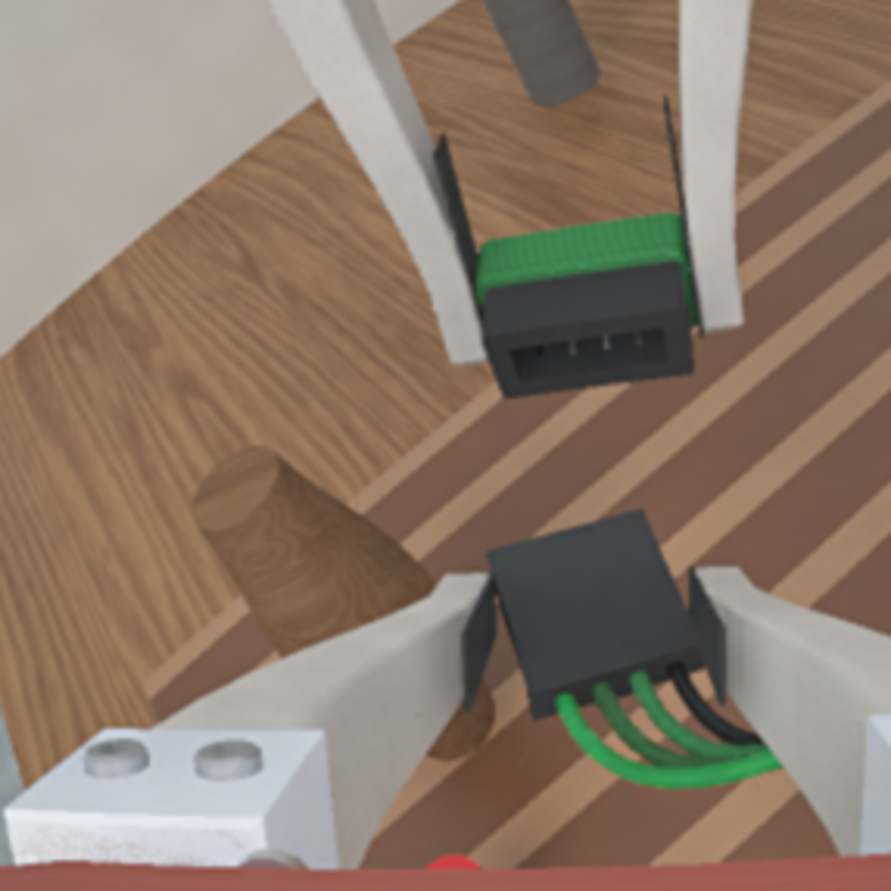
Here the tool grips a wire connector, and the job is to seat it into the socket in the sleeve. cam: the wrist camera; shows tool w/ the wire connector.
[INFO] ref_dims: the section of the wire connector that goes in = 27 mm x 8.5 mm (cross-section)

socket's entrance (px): x=589, y=355
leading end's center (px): x=565, y=543
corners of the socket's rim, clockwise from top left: x=508, y=349, x=662, y=327, x=669, y=362, x=520, y=382
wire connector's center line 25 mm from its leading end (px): x=613, y=666
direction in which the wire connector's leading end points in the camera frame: [-0.31, -0.78, 0.54]
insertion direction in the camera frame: [-0.02, -0.85, 0.52]

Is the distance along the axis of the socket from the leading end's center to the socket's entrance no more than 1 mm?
no
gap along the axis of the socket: 32.9 mm
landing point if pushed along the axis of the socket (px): x=565, y=393

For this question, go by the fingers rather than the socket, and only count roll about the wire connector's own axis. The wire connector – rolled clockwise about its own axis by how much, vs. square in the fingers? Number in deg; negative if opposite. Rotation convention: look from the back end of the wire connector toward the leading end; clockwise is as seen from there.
0

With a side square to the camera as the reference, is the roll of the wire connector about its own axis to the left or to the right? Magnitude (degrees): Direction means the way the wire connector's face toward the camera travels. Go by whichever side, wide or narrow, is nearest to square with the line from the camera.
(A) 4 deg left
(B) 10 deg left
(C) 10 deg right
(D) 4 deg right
C

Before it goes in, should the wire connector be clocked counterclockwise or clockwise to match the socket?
counterclockwise

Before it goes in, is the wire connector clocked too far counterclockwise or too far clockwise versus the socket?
clockwise

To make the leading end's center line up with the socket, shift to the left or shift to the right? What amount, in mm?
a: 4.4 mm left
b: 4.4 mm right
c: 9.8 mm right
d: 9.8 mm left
b

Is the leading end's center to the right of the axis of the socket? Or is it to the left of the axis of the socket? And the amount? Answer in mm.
left, 4.4 mm

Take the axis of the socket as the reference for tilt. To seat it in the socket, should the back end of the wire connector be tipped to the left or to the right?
left

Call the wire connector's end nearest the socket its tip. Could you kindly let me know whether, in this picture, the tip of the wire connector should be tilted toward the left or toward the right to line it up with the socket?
The tip should be tilted toward the right.

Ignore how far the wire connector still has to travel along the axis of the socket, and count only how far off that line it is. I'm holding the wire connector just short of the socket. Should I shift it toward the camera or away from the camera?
I should shift it toward the camera.
